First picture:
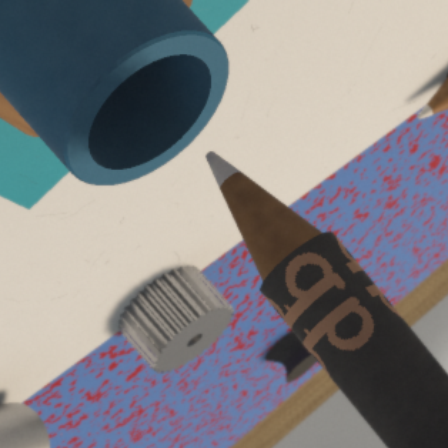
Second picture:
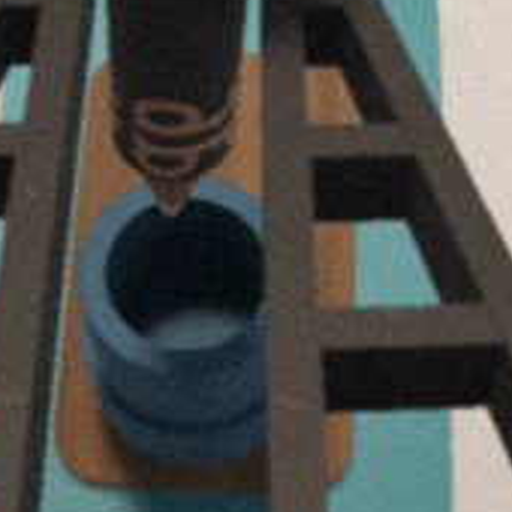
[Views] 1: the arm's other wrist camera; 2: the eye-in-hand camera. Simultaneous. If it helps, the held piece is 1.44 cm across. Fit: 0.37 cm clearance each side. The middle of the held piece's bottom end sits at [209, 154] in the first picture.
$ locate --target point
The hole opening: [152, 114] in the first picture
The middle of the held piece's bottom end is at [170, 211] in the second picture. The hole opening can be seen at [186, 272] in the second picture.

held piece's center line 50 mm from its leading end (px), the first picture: [415, 408]
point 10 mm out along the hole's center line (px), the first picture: [195, 163]
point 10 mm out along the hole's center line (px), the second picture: [183, 244]
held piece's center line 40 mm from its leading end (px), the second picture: [175, 35]
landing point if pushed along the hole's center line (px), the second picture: [172, 233]
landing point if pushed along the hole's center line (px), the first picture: [176, 117]
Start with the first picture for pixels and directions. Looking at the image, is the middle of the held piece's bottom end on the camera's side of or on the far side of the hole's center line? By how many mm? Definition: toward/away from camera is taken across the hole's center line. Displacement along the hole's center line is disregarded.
far side, 5.3 mm
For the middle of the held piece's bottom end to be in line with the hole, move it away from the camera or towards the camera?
towards
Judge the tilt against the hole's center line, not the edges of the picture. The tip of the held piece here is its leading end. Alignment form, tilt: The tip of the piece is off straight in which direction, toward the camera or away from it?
The tip is off straight by 4° toward the camera.
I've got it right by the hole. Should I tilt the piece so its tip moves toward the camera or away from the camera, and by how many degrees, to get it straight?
Tip away from the camera, 4°
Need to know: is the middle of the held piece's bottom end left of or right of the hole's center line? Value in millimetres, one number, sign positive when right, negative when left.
+2.4
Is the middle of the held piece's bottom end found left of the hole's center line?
no
